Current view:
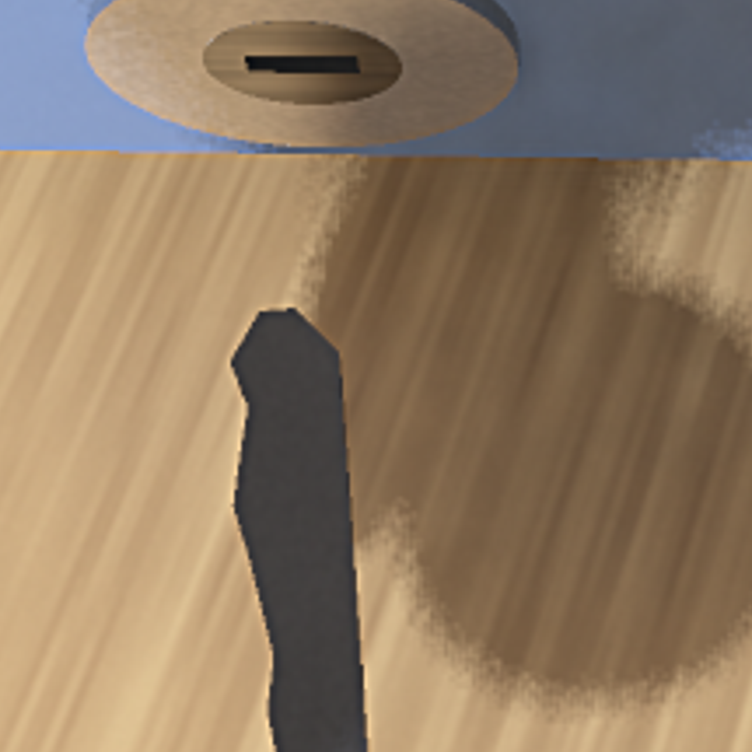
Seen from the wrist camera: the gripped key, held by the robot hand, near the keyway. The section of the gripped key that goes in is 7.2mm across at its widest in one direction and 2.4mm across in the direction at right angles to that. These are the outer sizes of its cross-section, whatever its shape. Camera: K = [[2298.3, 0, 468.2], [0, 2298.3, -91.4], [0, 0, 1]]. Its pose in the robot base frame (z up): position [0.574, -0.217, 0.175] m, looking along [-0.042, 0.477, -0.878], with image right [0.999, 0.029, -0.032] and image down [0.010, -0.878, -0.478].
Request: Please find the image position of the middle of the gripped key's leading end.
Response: x=278, y=315

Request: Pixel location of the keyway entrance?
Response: x=302, y=63

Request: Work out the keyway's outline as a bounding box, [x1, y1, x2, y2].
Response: [243, 54, 360, 73]

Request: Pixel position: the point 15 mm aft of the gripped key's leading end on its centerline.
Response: x=293, y=559

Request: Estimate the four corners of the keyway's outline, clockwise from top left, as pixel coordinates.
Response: x=243, y=54, x=357, y=56, x=360, y=73, x=248, y=71

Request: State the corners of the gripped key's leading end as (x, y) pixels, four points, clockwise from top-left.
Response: x=259, y=311, x=294, y=307, x=297, y=320, x=262, y=323

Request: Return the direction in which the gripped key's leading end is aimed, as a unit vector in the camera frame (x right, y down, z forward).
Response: [-0.10, -0.87, 0.48]

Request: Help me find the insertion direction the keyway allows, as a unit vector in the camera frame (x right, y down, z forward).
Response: [0.03, -0.88, 0.48]

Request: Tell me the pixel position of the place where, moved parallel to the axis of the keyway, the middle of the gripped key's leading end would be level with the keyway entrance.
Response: x=296, y=60

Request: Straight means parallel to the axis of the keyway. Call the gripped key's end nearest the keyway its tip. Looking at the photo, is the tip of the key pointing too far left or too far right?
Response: It's pointing too far left.

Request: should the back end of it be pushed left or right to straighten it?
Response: left

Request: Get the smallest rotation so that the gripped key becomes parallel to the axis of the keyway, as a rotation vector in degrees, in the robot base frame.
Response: [0, 0, -7]

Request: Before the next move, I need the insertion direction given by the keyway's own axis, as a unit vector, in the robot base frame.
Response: [0.00, 1.00, 0.00]

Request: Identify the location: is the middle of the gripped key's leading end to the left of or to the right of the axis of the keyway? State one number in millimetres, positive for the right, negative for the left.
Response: -0.4
